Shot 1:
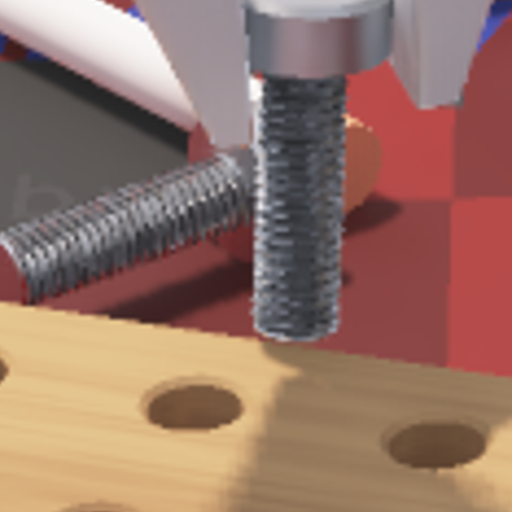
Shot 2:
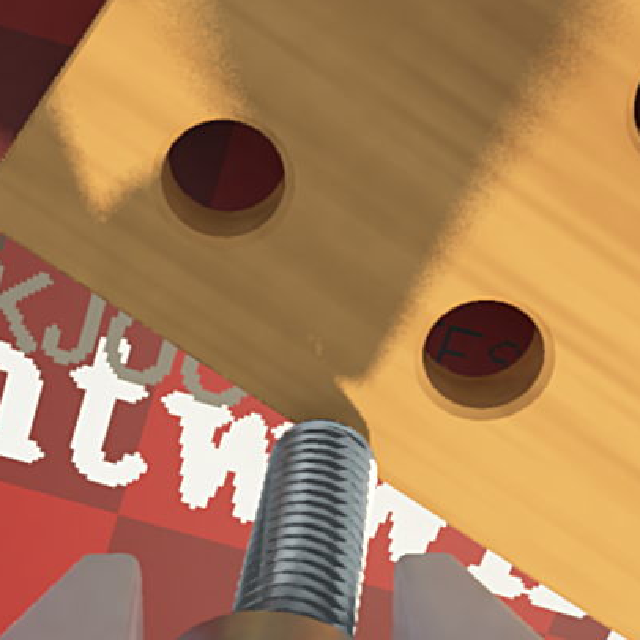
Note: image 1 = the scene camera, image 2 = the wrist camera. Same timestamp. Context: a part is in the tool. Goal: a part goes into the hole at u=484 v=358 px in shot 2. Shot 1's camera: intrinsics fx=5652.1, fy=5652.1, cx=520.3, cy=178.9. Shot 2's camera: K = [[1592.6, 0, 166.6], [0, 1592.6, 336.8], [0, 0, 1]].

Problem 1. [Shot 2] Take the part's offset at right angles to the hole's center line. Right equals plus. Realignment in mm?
15 mm
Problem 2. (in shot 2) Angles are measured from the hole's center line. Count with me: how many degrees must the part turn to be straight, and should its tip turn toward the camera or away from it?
4 degrees, away from the camera.
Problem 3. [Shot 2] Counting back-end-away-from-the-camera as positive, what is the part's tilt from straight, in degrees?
4 degrees
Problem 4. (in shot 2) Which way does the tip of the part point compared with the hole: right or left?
Right
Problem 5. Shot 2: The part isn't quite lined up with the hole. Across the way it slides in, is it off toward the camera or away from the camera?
away
